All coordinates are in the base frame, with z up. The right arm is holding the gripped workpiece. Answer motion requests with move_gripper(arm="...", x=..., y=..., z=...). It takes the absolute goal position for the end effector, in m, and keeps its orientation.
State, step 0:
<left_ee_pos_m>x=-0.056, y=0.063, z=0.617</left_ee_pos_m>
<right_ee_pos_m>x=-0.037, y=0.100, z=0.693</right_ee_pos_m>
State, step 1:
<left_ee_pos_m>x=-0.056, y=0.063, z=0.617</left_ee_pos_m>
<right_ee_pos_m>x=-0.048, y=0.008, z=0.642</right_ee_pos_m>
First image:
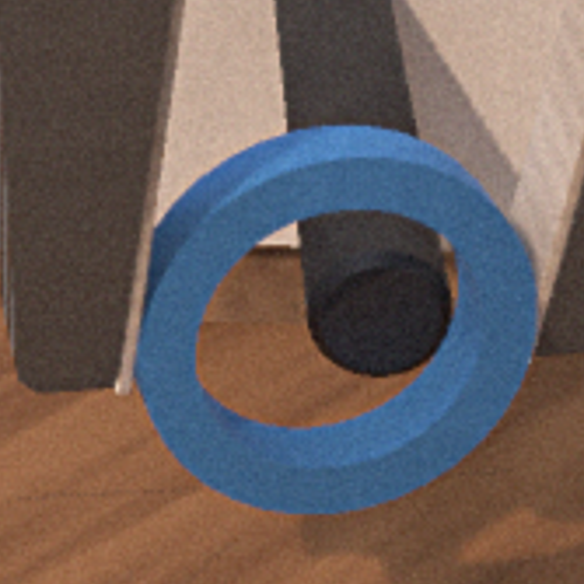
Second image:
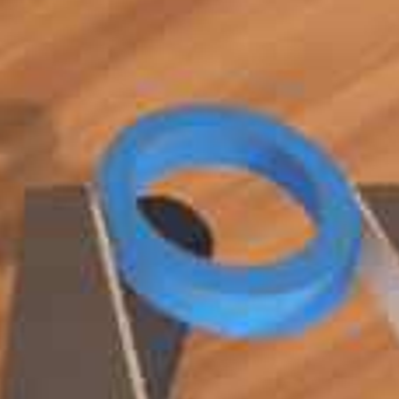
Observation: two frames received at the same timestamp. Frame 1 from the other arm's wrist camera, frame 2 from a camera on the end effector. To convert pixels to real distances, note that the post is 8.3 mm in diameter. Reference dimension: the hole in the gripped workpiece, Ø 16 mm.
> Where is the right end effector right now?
x=-0.048, y=0.008, z=0.642
